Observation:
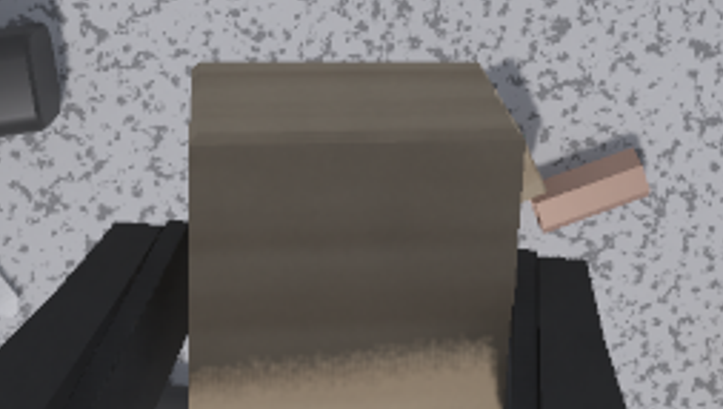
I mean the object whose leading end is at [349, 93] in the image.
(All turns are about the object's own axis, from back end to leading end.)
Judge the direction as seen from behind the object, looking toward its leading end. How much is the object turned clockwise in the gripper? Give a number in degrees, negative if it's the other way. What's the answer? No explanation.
13
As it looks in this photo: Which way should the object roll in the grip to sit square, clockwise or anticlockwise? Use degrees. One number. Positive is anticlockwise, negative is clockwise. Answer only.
-13
